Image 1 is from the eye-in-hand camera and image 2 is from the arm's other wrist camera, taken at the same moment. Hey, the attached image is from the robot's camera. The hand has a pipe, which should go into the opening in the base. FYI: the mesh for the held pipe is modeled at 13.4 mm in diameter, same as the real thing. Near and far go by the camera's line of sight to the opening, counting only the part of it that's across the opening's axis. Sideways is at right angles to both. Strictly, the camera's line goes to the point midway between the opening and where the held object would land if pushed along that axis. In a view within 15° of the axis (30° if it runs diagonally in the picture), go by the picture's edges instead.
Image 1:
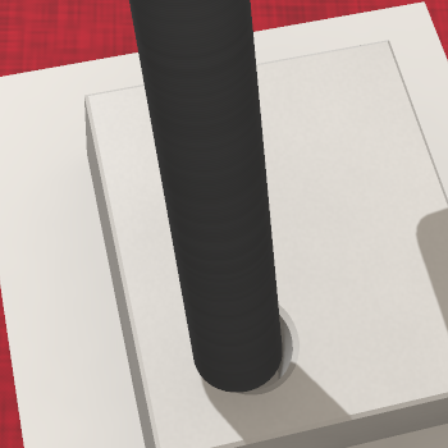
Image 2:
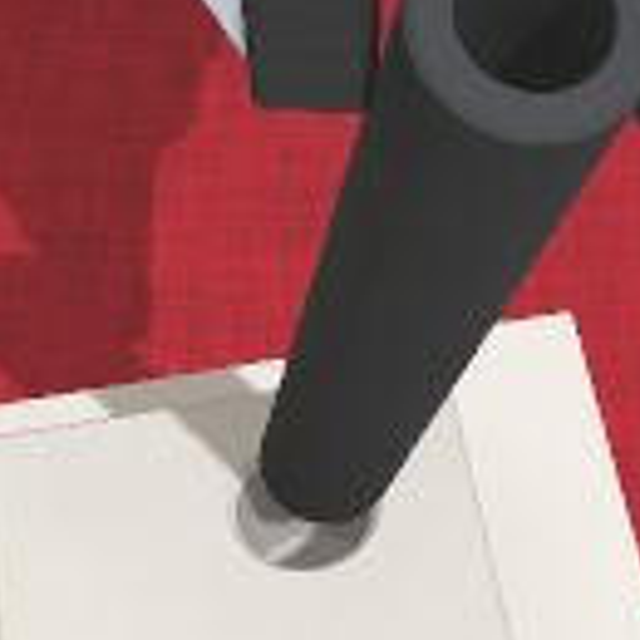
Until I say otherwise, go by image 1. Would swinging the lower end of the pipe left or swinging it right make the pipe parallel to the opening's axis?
left

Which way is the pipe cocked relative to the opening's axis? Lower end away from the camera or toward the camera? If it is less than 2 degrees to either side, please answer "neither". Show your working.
Lower end at (237, 351)
50 mm back along its center line: (206, 123)
If it were straight, that would be at (277, 233)
The difference has a component of 88.4 px away from the camera
At about 7.91 px/mm, that's 88.4 / 7.91 = 11.2 mm
Its upper end leans asin(11.2 / 50) = 13° that way, so its lower end points toward the camera
Answer: toward

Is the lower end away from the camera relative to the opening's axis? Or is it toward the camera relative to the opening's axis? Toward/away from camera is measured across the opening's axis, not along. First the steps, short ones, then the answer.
Image 1: lower end at (237, 351), opening at (249, 342)
Image 2: lower end at (327, 458), opening at (304, 502)
Let g be the gap along the axis, d the offset away from image 1's camera, and s the offset to the right in image 1
s ≈ -1.3 mm
In image 1 it looks -1.8 mm out along the axis: 0.28 g + 0.96 d + 0.01 s = -1.8
In image 2 it looks 4.1 mm out along the axis: 0.48 g - 0.76 d + 0.44 s = 4.1
Solving: g = 4.6 mm, d = -3.2 mm
Answer: toward
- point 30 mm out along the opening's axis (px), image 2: (287, 338)
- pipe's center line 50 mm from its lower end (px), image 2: (391, 322)
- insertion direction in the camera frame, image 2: [-0.05, 0.55, 0.84]
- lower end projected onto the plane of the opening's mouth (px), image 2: (329, 481)
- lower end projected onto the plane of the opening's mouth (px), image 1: (234, 359)

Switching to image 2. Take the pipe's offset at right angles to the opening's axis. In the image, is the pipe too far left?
No

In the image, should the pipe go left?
Yes
